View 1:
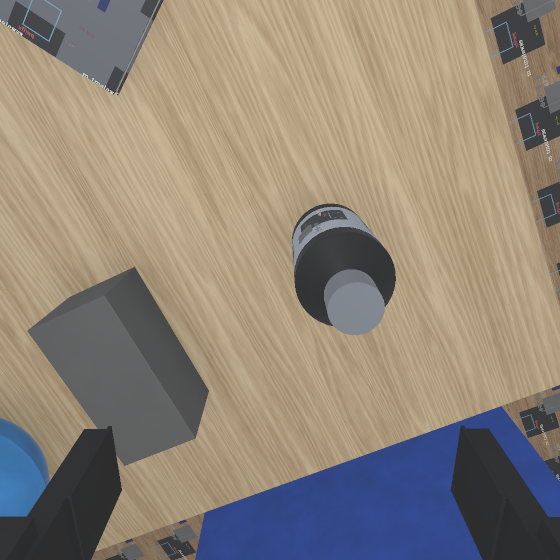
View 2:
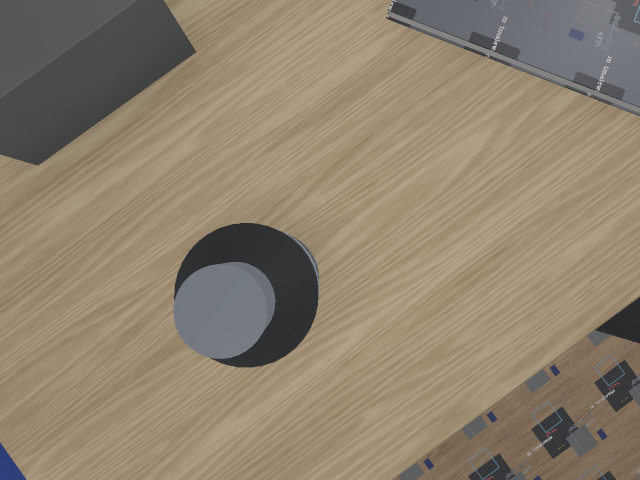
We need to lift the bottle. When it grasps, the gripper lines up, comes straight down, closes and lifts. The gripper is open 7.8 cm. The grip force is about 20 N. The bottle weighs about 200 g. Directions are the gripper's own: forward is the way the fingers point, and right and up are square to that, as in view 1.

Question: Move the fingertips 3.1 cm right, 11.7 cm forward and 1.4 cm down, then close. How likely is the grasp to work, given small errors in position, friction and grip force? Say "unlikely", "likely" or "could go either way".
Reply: could go either way

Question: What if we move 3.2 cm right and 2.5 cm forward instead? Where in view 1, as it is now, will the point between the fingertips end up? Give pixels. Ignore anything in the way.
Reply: (399, 395)

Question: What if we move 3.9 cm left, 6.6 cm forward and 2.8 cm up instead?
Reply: (174, 259)

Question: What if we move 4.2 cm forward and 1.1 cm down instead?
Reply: (285, 395)

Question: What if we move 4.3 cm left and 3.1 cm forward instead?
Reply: (140, 383)

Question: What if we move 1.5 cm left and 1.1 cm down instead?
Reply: (223, 495)

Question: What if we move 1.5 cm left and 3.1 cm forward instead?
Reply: (234, 383)
